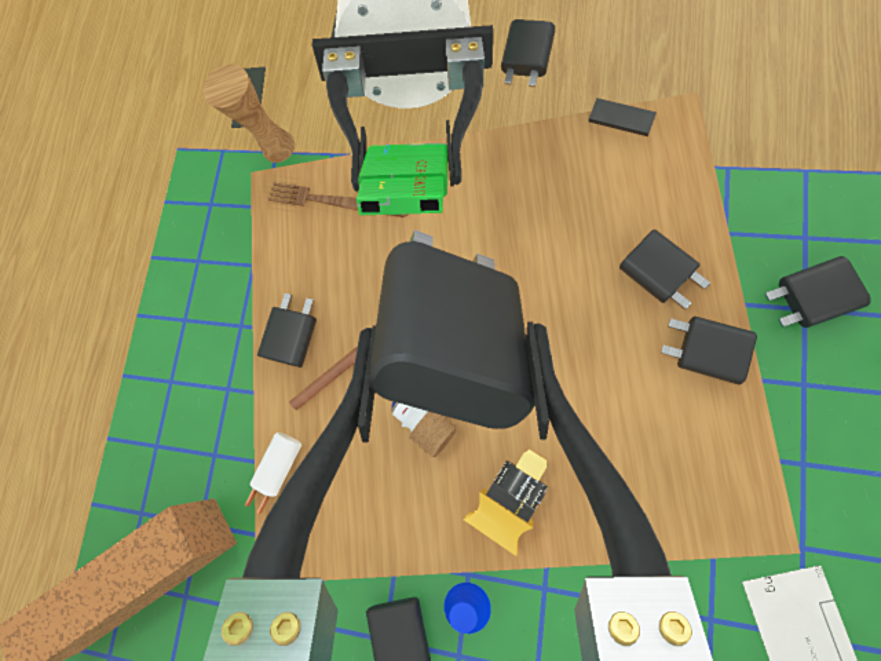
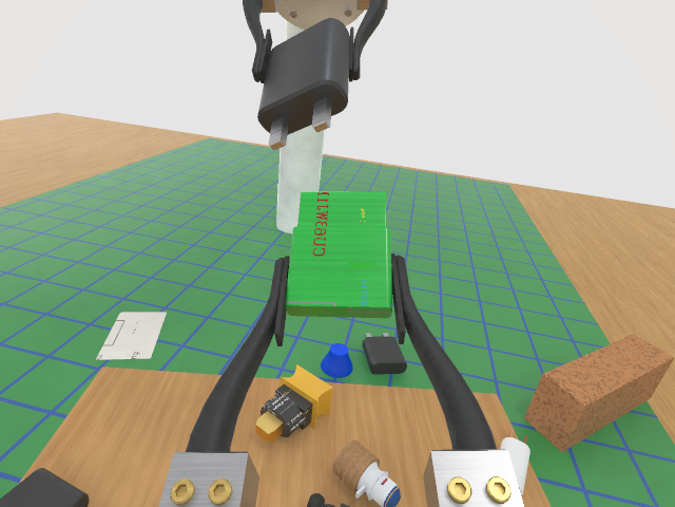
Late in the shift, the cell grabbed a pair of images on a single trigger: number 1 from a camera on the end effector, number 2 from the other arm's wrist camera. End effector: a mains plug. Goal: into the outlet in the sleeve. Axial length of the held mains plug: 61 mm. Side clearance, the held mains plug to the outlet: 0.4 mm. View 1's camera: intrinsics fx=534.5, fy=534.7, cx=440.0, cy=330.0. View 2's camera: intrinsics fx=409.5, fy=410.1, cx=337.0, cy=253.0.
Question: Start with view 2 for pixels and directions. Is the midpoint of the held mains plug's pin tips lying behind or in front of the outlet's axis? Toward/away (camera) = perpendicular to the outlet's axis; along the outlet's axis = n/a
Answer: behind
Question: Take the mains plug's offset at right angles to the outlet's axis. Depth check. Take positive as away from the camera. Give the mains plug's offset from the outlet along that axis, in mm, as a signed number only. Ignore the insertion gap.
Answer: +2.8
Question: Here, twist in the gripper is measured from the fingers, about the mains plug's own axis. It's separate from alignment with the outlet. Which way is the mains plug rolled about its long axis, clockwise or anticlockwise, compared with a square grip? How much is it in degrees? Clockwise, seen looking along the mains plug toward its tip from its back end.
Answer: 27° clockwise
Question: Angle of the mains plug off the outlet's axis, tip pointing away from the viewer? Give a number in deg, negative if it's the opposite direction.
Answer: -4
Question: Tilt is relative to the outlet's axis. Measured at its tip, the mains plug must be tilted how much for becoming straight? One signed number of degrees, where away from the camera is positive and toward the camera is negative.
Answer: +4°
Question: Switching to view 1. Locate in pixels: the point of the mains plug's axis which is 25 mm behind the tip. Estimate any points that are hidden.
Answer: (452, 299)
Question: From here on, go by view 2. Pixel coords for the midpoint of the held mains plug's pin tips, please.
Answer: (298, 136)
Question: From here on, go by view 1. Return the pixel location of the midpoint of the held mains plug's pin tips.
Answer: (452, 248)
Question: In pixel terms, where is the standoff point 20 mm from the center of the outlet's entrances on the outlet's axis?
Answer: (395, 234)
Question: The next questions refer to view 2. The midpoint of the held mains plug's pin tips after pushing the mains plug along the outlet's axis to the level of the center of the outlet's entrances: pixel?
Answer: (291, 196)
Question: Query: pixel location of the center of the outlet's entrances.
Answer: (343, 197)
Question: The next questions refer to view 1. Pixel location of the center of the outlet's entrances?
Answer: (399, 206)
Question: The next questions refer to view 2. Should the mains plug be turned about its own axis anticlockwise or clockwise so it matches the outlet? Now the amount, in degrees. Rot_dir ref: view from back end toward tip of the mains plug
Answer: 27° anticlockwise
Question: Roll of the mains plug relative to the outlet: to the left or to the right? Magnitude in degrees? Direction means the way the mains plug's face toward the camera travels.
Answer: 27° left
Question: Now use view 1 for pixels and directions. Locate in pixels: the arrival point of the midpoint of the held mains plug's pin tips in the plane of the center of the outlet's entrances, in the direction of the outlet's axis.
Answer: (453, 204)
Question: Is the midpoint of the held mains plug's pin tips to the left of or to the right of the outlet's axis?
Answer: right
